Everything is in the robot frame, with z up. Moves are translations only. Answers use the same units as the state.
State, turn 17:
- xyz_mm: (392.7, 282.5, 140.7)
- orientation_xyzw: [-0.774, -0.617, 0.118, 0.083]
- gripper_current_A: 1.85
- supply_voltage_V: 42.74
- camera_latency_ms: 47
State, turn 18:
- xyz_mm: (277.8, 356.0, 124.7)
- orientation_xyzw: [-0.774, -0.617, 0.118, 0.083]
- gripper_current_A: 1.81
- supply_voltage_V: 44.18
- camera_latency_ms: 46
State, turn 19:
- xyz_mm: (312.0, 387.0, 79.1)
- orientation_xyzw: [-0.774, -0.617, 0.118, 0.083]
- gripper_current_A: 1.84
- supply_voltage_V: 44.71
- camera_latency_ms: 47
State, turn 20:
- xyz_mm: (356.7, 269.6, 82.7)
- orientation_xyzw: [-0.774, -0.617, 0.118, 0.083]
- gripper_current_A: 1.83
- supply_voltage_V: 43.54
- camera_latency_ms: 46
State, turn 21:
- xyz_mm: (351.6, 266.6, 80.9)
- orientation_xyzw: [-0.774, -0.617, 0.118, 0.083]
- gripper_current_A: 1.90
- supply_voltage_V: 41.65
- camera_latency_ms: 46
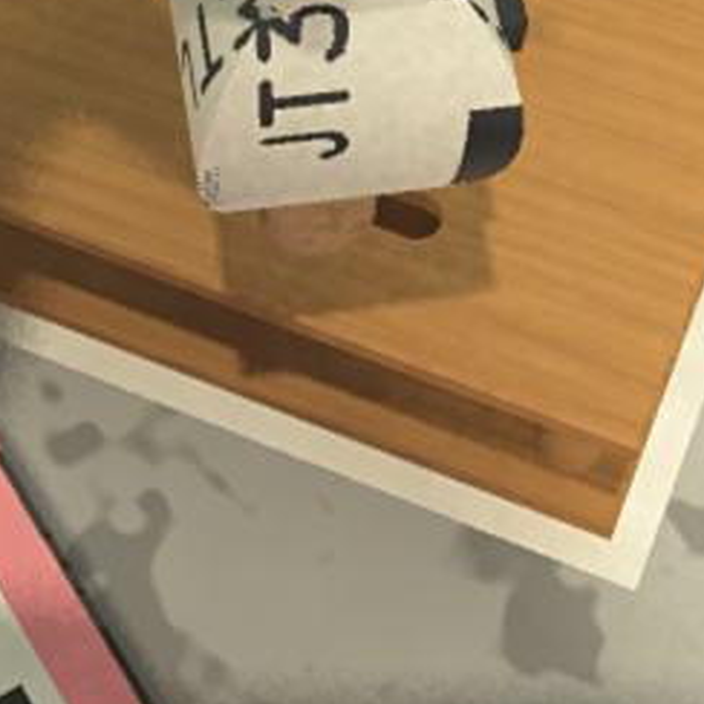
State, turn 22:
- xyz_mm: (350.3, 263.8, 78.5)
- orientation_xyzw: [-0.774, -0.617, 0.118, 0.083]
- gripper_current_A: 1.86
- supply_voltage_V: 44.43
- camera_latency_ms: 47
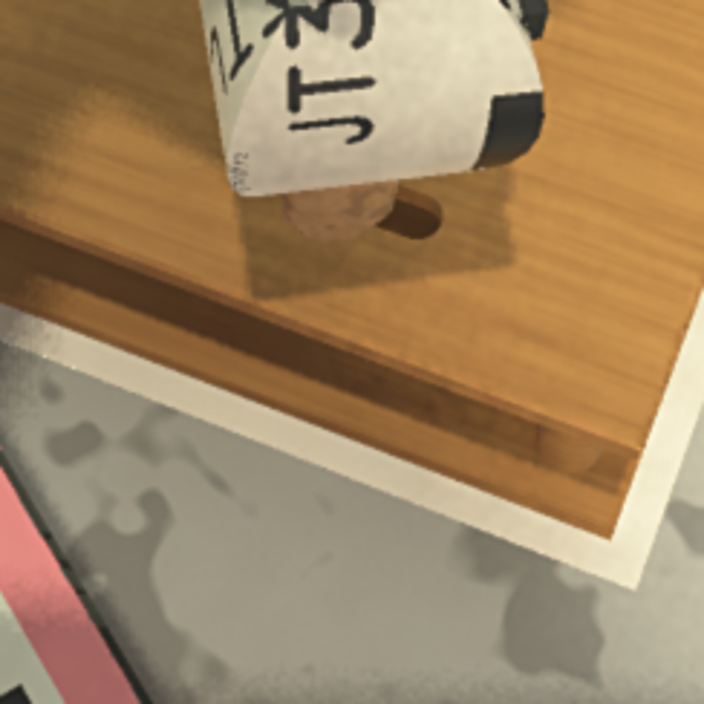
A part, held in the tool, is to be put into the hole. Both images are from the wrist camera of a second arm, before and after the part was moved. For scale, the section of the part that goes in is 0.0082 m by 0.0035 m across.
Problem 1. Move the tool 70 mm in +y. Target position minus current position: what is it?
(0.0, 70.0, 0.0)
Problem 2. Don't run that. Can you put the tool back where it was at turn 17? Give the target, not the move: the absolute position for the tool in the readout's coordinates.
(392.7, 282.5, 140.7)
